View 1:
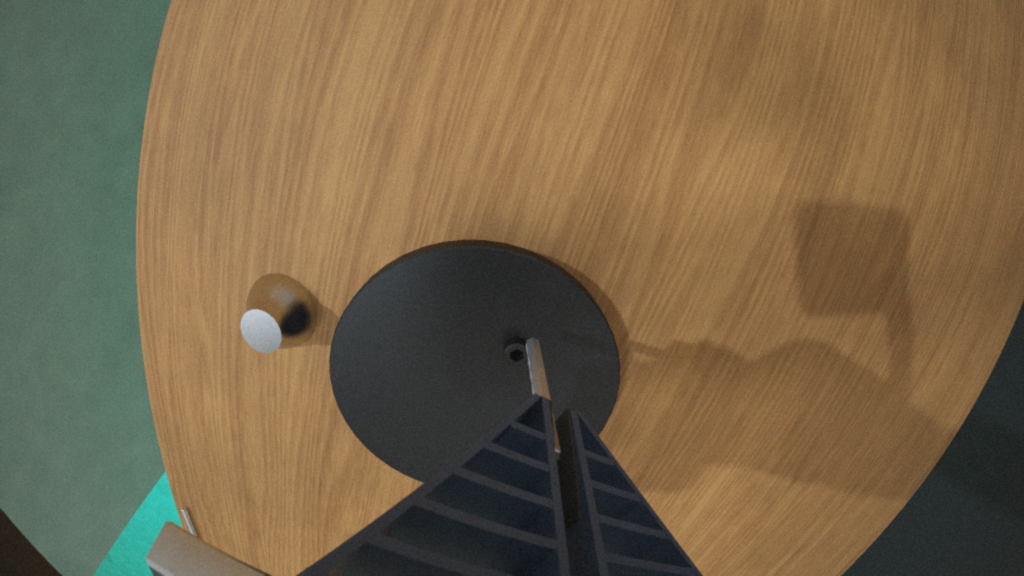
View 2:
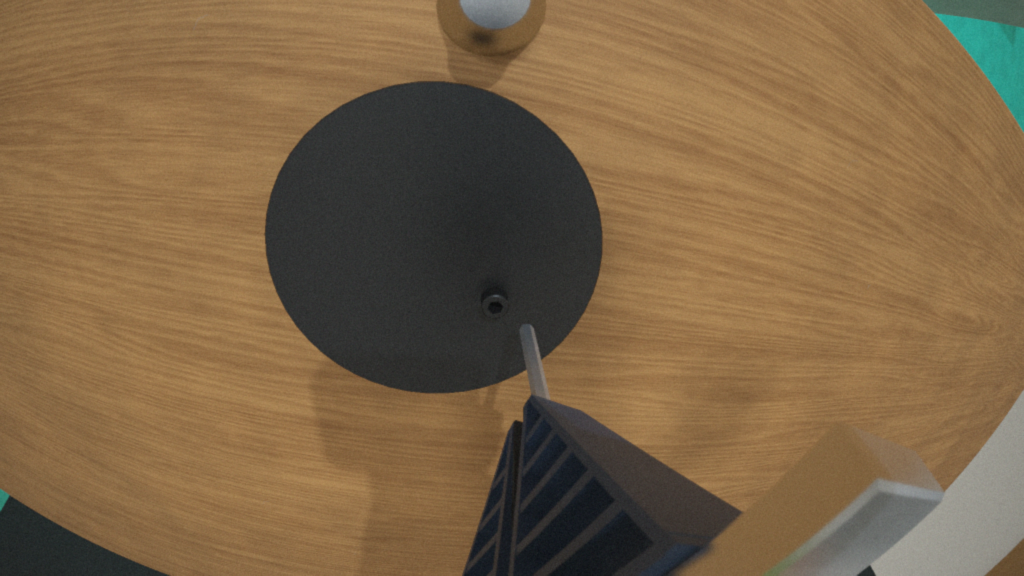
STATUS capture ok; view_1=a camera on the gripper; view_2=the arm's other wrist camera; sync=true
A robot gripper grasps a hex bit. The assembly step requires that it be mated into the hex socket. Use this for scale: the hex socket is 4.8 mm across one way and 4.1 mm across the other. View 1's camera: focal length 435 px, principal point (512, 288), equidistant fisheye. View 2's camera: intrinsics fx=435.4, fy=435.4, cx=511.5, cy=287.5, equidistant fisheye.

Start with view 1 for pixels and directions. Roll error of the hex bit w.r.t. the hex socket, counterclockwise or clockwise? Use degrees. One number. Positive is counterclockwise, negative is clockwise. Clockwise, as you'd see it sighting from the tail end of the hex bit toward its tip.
-2
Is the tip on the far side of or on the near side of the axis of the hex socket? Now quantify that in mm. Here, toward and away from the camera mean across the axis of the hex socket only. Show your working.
View 1: tip at (532, 343), hex socket at (516, 355)
View 2: tip at (526, 328), hex socket at (495, 307)
Let g be the gap along the axis, d the offset away from view 1's camera, and s the offset to the right in view 1
s ≈ 5.1 mm
In view 1 it looks -3.1 mm out along the axis: 0.5 g + 0.87 d - 0.03 s = -3.1
In view 2 it looks 8.0 mm across the axis (right is positive): -0.99 d + 0.16 s = 8.0
Solving: g = 6.7 mm, d = -7.3 mm
Answer: 7.3 mm to the near side
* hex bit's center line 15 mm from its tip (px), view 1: (536, 370)
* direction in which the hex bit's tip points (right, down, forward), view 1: [-0.04, -0.36, 0.93]
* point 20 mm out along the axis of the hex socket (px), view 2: (500, 349)
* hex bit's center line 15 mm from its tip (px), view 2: (533, 362)
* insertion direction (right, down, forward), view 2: [-0.09, -0.49, 0.86]
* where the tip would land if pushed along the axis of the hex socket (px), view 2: (523, 315)
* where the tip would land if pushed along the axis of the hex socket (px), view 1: (530, 332)
